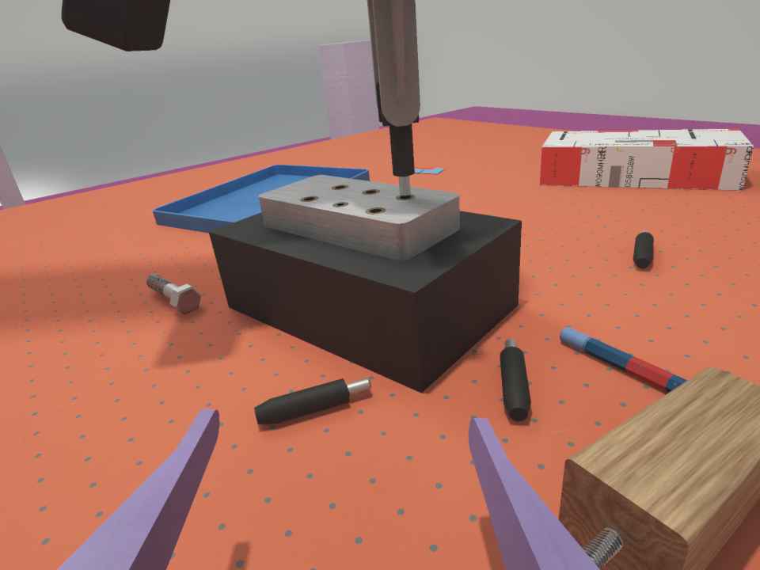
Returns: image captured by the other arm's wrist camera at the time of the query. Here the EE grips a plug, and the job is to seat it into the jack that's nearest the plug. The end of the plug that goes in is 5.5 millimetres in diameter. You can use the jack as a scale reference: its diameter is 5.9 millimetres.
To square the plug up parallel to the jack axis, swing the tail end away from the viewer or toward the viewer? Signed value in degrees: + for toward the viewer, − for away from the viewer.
0

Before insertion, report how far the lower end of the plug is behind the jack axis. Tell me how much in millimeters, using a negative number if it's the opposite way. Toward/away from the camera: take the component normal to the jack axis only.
0
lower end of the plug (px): [405, 195]
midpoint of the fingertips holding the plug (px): [398, 122]
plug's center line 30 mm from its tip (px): [401, 133]
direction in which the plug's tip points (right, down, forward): [0.09, 0.88, 0.46]
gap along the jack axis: 1 mm
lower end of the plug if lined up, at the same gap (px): [405, 195]
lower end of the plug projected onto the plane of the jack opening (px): [405, 197]
